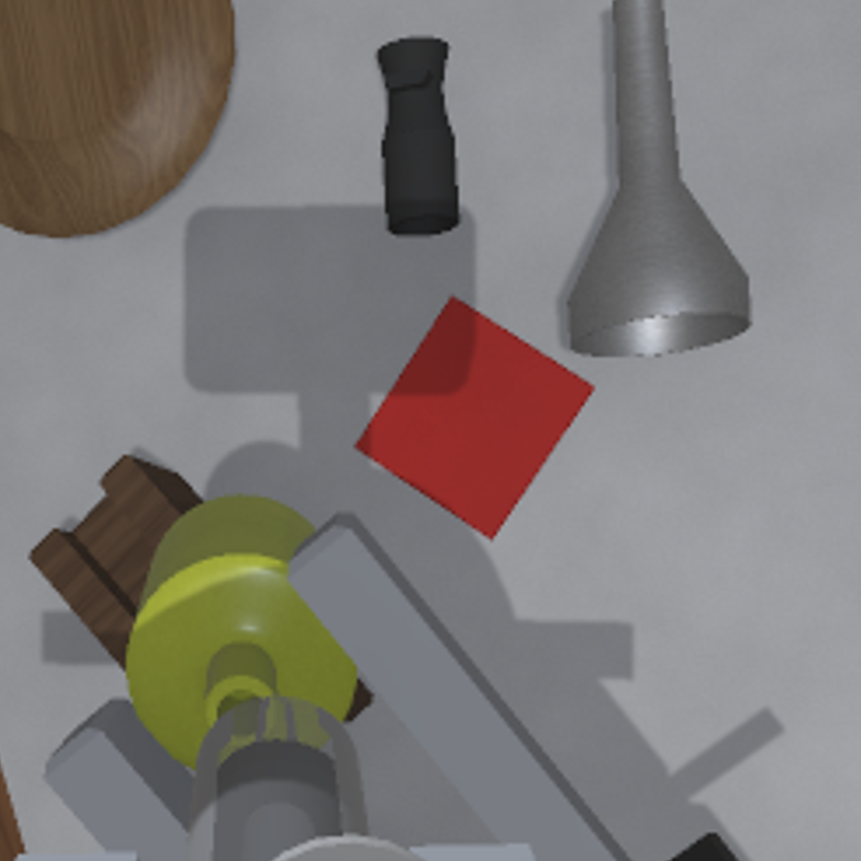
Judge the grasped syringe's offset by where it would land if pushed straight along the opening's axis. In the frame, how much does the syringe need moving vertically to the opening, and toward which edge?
1.0 mm, toward the bottom edge
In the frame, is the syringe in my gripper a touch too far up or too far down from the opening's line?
up
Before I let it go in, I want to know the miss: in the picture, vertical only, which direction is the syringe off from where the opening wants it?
Up
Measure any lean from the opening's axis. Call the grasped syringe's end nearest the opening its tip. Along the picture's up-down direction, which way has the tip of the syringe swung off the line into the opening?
Upward
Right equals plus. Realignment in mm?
-4.1 mm
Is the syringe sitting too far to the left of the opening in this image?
No
